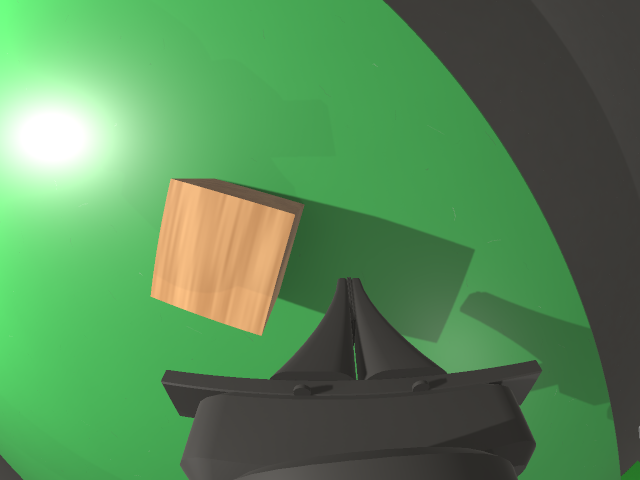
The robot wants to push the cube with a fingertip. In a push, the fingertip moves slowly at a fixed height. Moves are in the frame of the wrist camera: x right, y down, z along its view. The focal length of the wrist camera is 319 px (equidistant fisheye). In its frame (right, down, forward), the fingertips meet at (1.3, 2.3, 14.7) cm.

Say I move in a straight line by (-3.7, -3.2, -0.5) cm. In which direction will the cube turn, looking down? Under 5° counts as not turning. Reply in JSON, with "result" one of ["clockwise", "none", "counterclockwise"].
{"result": "counterclockwise"}

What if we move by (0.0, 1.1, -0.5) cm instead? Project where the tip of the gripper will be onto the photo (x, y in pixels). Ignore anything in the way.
(349, 316)

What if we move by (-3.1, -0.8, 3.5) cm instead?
(289, 265)

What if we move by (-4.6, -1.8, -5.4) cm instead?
(209, 258)

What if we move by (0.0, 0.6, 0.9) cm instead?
(346, 298)

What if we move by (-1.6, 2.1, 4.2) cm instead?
(315, 313)

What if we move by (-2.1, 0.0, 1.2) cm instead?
(304, 286)
